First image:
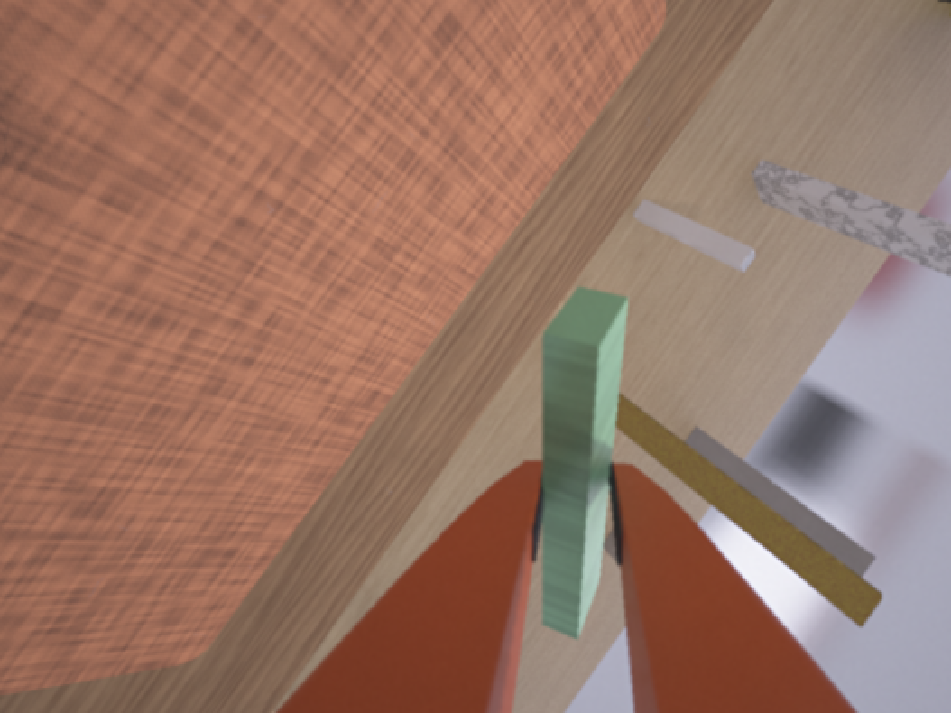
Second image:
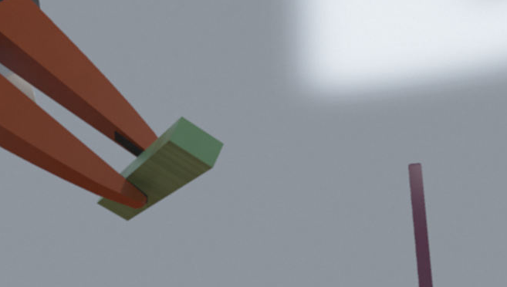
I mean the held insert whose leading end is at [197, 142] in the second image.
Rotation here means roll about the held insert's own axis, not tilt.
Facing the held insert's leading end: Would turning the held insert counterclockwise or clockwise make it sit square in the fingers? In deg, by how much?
19° clockwise
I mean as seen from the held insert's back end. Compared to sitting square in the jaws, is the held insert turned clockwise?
yes
